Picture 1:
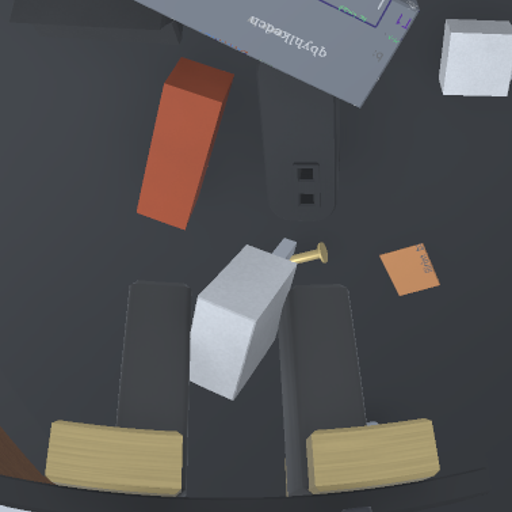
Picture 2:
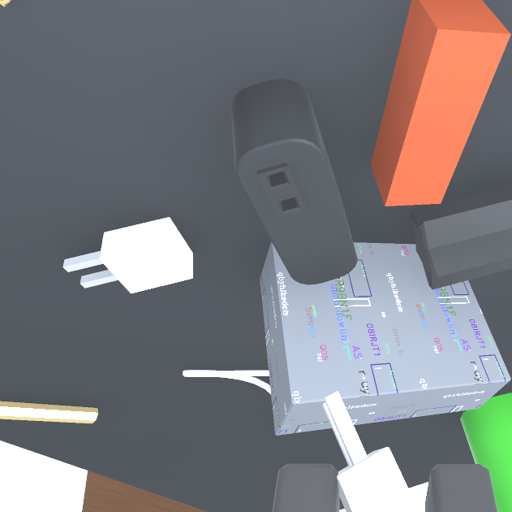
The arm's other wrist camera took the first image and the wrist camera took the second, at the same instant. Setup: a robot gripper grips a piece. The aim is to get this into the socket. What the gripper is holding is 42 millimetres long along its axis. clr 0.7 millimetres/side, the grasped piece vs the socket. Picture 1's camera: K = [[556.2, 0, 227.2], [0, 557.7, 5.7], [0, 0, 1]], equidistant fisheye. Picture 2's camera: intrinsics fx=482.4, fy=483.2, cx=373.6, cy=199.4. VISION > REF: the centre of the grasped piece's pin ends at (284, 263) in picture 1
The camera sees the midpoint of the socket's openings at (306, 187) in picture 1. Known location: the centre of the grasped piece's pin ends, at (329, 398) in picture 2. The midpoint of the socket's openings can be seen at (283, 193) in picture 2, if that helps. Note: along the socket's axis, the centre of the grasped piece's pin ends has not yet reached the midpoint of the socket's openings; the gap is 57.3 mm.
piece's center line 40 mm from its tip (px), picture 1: (219, 347)
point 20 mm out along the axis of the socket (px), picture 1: (301, 223)
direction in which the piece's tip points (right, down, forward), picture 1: [0.42, -0.06, 0.91]
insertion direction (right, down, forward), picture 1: [0.21, -0.35, 0.91]
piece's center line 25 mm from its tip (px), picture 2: (373, 498)
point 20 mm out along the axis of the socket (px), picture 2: (291, 244)
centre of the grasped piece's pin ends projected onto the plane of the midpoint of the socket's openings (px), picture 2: (300, 230)
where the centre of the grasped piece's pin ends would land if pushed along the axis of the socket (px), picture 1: (304, 145)

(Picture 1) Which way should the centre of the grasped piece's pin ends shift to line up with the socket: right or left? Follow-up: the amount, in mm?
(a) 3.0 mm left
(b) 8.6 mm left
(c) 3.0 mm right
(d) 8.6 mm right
c

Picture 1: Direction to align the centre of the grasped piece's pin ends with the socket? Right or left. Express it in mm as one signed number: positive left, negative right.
-3.0

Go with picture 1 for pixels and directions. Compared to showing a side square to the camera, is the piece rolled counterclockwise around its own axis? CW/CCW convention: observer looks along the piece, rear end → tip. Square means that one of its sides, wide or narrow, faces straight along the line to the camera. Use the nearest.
yes

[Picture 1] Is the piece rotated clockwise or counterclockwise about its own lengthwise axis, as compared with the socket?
clockwise

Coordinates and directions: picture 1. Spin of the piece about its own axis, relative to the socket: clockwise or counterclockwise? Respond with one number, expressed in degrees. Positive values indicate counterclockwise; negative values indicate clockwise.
-12

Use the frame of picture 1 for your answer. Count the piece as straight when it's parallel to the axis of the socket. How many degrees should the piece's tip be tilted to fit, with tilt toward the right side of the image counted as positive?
-14°

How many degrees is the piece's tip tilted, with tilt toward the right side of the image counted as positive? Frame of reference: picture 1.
14°

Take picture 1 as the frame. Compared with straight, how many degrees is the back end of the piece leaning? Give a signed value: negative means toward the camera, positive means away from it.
-15°

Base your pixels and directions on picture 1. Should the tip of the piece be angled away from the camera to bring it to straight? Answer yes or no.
no

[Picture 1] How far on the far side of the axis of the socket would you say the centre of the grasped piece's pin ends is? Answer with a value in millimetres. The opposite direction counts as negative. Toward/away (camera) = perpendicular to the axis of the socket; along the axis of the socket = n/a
-19.0

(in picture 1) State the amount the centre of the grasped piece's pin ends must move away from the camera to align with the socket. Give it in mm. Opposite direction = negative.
+19.0

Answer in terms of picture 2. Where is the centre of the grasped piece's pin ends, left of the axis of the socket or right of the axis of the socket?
right
